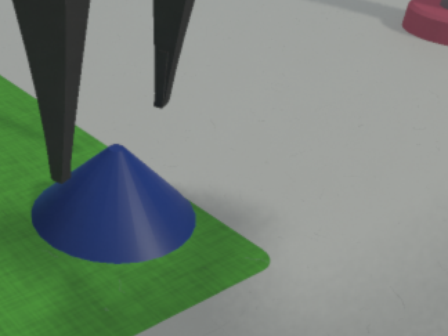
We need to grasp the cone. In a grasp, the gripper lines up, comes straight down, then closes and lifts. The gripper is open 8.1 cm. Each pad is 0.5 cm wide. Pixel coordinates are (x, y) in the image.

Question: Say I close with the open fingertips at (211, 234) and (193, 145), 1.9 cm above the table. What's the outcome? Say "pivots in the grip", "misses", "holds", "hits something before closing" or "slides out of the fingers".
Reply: misses
